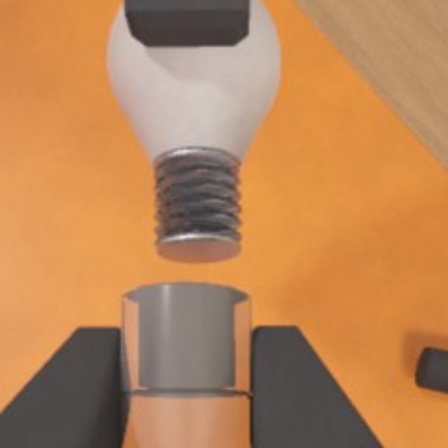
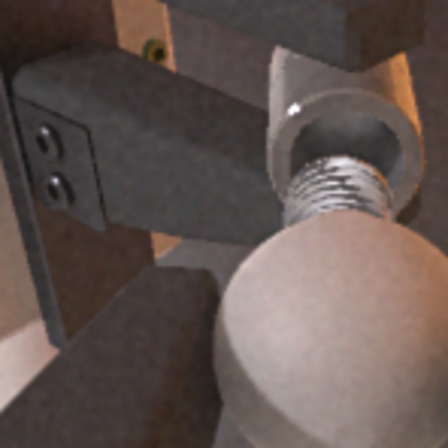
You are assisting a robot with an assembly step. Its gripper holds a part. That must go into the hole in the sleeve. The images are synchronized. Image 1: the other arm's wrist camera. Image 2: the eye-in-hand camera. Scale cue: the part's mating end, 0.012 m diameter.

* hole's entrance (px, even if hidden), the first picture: (187, 296)
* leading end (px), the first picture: (198, 252)
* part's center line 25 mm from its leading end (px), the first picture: (194, 73)
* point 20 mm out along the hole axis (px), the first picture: (187, 152)
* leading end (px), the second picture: (338, 203)
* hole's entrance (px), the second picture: (346, 164)
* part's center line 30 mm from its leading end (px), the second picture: (350, 376)
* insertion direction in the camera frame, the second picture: [-0.08, -0.65, 0.75]
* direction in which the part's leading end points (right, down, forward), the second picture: [-0.08, -0.63, 0.77]
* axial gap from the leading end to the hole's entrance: 5.7 mm
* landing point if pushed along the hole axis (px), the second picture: (337, 178)
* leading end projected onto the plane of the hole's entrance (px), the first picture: (198, 294)
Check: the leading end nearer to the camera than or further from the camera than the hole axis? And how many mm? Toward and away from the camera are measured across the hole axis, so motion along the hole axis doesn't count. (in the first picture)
nearer, 1.2 mm
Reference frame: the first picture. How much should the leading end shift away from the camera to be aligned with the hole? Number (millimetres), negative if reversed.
1.2
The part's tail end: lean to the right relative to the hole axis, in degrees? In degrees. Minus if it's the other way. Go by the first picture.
-1
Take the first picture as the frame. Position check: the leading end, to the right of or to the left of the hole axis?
right
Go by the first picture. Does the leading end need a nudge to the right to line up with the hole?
no
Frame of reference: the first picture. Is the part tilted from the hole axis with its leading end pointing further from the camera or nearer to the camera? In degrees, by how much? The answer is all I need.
0°
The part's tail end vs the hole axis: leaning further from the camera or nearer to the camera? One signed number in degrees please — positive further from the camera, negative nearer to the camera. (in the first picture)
0
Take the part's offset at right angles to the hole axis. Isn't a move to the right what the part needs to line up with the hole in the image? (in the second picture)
Yes
